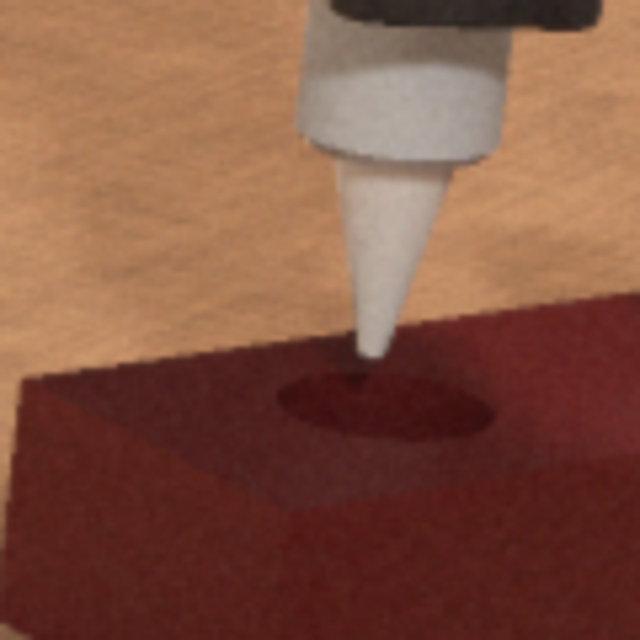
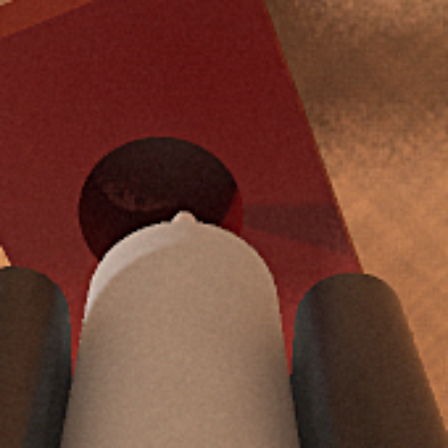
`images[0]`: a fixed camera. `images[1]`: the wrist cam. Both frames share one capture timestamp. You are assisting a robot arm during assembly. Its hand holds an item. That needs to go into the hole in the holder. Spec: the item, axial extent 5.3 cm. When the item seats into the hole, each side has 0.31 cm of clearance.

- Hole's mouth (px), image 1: [386, 406]
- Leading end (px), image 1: [371, 352]
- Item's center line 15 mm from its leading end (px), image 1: [395, 150]
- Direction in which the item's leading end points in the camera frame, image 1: [-0.12, 0.99, 0.06]
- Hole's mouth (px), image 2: [160, 214]
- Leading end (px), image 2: [184, 221]
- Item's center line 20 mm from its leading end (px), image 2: [182, 331]
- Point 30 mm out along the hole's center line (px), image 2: [148, 390]
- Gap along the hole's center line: 3.3 mm
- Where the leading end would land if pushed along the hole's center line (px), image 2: [184, 206]
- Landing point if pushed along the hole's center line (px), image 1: [366, 396]

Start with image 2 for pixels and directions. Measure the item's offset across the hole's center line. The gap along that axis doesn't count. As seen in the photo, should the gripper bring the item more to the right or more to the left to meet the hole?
It should bring it more to the left.

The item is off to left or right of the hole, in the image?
Right

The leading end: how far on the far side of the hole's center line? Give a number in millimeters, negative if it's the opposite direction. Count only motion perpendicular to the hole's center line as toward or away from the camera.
-0.9

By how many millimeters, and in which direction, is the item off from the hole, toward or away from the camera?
0.9 mm toward the camera

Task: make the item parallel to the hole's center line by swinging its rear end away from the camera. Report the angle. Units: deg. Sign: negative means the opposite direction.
0
